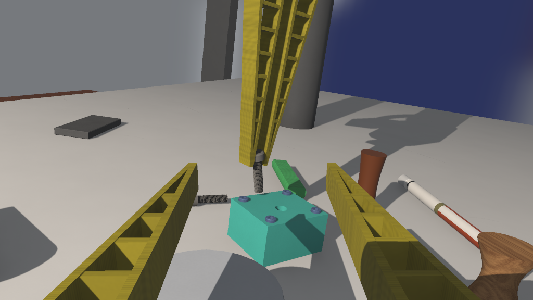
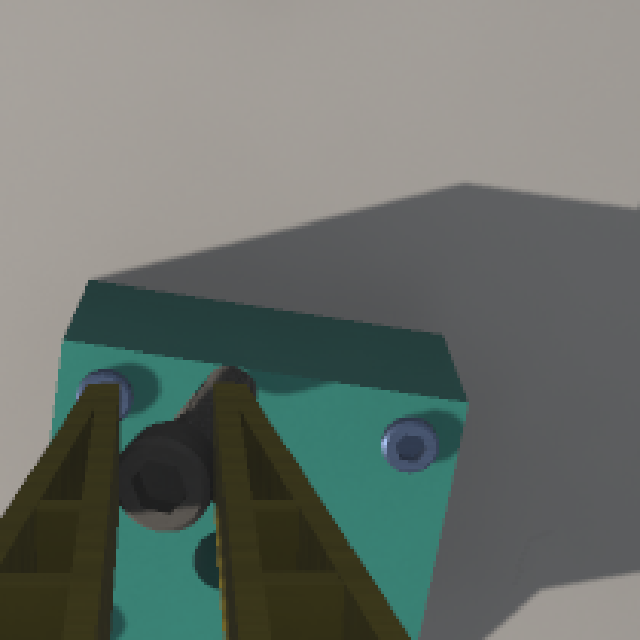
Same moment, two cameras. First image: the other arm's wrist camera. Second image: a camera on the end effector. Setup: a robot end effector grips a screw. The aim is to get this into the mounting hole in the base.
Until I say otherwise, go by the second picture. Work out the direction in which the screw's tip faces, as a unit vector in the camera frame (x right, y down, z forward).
[0.27, -0.28, 0.92]
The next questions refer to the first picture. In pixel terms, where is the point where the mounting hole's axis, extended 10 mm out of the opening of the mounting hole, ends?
(283, 192)
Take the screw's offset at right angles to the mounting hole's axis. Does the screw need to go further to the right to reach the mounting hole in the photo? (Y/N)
Y
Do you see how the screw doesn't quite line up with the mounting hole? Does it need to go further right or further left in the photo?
It needs to go further right.
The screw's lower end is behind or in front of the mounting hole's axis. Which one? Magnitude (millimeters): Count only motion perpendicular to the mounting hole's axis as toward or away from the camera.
behind, 15.2 mm
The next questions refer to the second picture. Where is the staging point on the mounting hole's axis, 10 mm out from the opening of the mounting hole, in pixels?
(223, 602)
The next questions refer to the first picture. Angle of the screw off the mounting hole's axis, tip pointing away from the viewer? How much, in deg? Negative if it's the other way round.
8.6
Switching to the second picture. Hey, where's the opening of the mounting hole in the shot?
(226, 560)
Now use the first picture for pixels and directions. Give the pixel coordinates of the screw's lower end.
(258, 191)
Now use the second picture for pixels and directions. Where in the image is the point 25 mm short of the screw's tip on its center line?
(167, 476)
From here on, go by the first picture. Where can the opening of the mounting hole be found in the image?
(281, 208)
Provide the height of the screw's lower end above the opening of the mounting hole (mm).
2.9 mm
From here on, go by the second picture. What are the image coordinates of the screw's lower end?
(231, 391)
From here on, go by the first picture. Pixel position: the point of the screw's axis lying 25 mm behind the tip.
(256, 155)
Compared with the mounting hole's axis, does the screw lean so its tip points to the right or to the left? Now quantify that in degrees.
right, 8.7°
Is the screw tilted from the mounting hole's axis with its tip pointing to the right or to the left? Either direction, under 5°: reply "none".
right
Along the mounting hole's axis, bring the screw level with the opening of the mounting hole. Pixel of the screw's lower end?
(258, 195)
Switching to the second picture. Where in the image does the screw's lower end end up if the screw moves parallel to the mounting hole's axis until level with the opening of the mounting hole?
(232, 382)
